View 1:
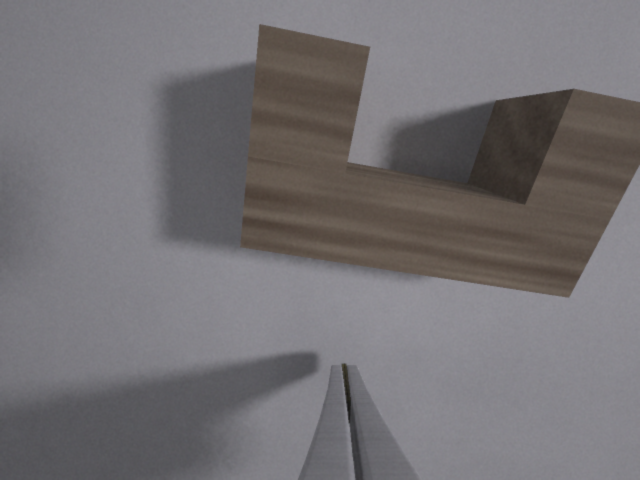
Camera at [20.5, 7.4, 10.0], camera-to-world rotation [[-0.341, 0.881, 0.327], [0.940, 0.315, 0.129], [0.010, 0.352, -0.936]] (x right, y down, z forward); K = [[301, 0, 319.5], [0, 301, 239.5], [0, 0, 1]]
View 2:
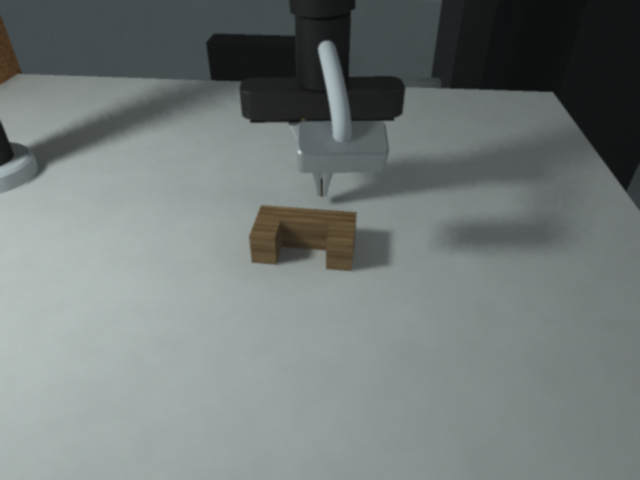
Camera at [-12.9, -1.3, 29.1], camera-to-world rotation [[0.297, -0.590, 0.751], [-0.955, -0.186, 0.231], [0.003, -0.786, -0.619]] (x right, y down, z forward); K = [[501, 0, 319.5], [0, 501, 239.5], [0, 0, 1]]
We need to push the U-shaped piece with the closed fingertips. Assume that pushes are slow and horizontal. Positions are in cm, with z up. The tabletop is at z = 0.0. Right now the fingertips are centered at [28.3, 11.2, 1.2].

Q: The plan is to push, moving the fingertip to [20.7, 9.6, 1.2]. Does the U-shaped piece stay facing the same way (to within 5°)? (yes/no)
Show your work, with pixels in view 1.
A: The push goes from [343, 374] to [388, 165].
In view 1, it goes mostly up.
The center of mass is at [414, 187].
The push's line passes left of the center of mass.
Pushing up, left of the center of mass, turns it clockwise.
Answer: no

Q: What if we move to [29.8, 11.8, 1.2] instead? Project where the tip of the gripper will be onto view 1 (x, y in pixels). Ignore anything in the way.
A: [342, 406]
